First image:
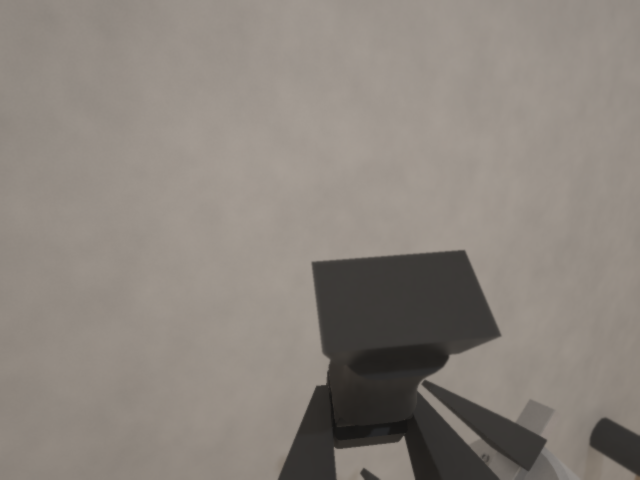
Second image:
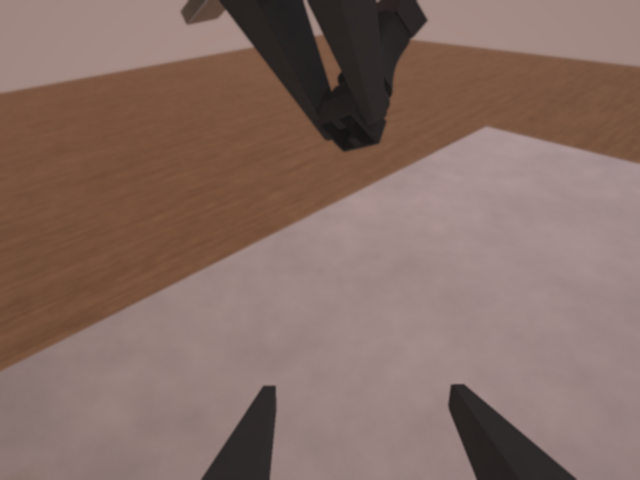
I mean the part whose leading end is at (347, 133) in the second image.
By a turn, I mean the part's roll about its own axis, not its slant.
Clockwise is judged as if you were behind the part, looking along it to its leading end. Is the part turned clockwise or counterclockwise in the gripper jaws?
Counterclockwise
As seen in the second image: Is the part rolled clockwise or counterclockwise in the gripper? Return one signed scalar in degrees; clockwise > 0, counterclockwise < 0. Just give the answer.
5
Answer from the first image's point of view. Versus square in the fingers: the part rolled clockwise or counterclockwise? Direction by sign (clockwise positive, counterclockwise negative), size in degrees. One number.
-5
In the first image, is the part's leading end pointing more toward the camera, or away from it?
Away
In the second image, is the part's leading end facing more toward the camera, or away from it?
Toward
